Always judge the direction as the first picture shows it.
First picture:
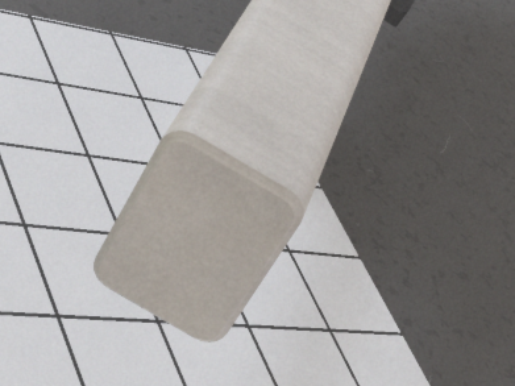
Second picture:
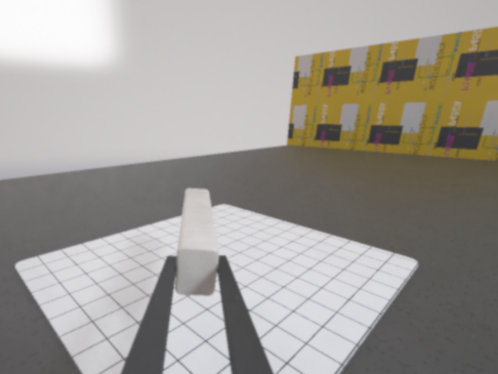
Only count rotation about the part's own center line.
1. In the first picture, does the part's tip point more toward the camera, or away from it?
toward

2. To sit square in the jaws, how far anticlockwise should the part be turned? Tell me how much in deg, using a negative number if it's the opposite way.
-4

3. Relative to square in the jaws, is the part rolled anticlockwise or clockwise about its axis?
anticlockwise
